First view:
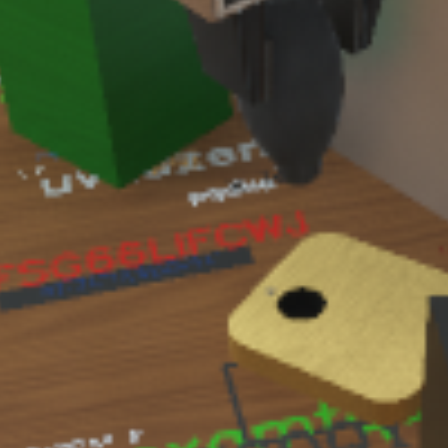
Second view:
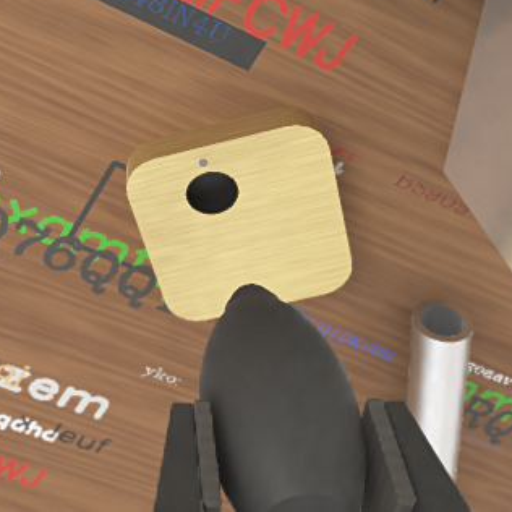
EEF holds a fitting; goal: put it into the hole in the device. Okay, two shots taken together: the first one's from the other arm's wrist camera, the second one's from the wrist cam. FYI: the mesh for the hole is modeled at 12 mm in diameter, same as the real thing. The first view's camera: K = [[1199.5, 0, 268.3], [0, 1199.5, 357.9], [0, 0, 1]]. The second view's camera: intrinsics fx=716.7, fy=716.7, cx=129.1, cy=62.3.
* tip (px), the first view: (300, 177)
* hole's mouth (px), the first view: (301, 304)
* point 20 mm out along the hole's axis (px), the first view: (298, 239)
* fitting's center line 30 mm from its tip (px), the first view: (285, 53)
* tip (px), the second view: (250, 300)
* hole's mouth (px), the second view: (212, 193)
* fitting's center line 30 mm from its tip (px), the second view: (284, 438)
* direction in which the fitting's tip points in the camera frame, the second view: [0.00, -0.35, 0.94]
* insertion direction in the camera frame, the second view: [-0.01, -0.44, 0.90]
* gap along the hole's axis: 34.7 mm
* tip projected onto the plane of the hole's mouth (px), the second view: (226, 186)
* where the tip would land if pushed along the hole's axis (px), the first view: (305, 294)

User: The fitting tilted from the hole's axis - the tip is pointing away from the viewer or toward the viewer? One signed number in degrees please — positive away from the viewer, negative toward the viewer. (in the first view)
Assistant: -4

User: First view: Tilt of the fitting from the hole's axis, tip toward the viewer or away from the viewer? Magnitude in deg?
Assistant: toward, 4 degrees

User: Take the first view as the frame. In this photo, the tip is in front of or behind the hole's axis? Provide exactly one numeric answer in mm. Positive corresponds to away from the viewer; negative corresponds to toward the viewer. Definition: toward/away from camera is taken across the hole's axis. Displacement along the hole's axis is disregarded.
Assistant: 3.5

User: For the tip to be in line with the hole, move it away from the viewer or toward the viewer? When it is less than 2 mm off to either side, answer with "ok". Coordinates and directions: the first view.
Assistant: toward

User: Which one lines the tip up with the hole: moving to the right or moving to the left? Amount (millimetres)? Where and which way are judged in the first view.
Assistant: left, 1.1 mm

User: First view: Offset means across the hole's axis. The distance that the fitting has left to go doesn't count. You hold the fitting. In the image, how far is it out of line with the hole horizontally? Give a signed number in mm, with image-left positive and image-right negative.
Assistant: -1.1 mm

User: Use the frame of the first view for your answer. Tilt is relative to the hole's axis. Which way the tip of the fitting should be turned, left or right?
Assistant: It should be turned to the left.

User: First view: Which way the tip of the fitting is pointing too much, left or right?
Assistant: It points too much to the right.

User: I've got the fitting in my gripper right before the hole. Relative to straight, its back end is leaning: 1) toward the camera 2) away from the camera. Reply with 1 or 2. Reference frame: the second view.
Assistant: 1

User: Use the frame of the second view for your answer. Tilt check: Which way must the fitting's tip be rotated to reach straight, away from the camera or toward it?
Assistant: The tip must be rotated 6° toward the camera.
